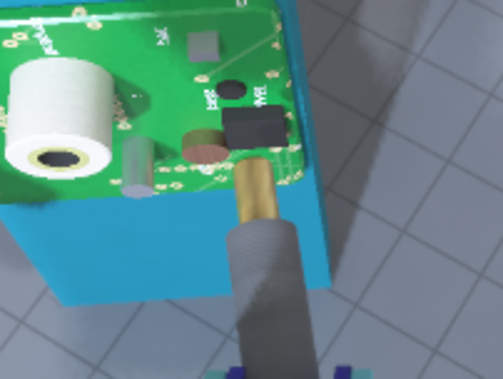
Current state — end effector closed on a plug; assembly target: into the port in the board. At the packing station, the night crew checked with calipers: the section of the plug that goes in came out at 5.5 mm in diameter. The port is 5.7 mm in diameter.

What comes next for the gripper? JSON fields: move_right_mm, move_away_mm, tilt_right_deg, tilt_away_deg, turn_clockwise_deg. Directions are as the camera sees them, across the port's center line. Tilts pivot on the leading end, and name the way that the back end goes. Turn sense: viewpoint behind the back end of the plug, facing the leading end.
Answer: {"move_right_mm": -25.9, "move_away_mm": 5.6, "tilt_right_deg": -5, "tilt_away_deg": 5, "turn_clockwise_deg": 0}
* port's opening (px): (58, 158)
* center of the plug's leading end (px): (251, 162)
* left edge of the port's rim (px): (37, 158)
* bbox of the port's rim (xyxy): [37, 150, 80, 167]
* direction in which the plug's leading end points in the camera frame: [-0.19, -0.84, 0.50]
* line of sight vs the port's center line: 65.4 degrees
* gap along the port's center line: 3.0 mm
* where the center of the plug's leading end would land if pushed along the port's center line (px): (251, 142)
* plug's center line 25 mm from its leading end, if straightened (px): (255, 340)
